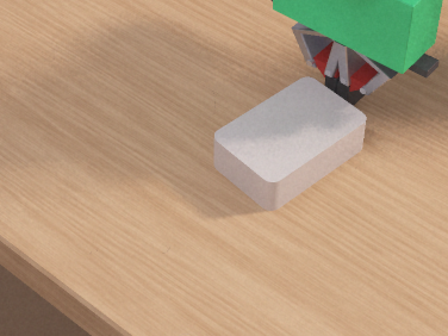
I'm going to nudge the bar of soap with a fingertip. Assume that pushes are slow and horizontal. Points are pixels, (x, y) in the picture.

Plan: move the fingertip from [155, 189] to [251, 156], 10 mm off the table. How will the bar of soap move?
It slides along with almost no turn.
